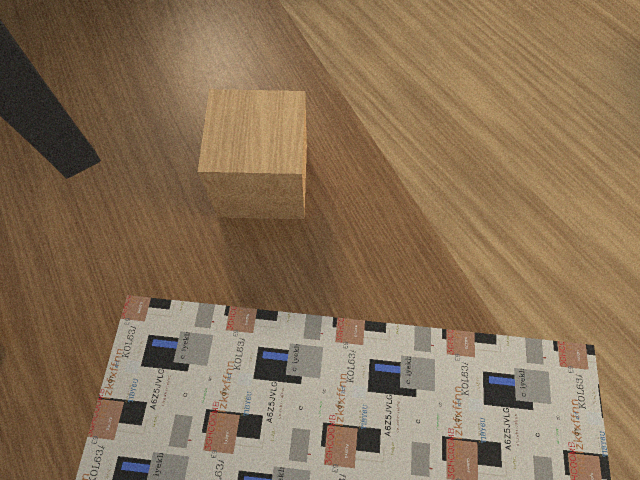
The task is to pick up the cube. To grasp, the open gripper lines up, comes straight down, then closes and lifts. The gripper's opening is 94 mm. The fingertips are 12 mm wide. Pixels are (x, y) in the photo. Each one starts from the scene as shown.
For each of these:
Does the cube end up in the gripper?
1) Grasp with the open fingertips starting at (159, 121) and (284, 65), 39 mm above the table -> No.
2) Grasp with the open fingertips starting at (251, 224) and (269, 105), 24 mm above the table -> Yes.
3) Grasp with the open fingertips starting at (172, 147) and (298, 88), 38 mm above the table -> No.
